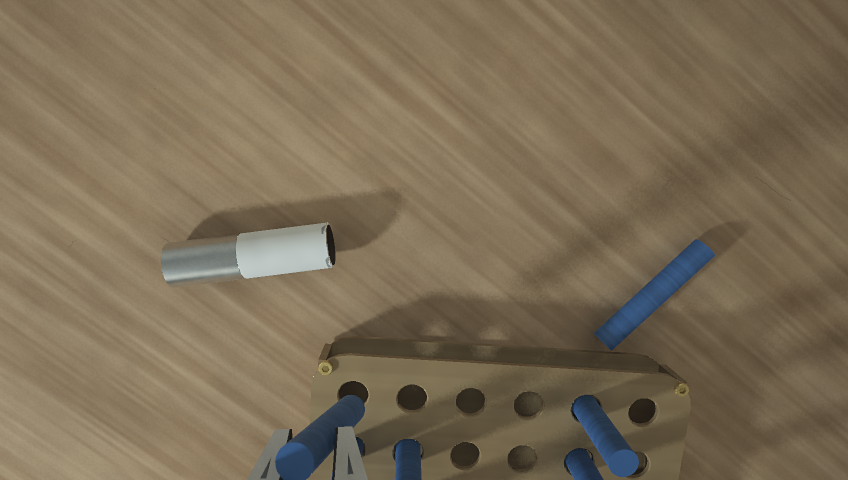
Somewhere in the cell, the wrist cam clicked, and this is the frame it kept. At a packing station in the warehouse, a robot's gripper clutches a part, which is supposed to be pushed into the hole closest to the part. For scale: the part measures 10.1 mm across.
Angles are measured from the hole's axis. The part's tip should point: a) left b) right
a

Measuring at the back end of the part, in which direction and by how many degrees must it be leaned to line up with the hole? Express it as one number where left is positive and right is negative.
-11°

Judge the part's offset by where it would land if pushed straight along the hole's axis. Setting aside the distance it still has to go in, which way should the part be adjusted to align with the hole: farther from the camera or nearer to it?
Farther

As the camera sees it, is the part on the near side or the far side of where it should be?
the near side

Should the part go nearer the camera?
No

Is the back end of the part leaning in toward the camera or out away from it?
toward

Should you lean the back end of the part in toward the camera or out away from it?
away

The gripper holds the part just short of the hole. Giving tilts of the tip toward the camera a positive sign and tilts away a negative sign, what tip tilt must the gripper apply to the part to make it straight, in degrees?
+12°
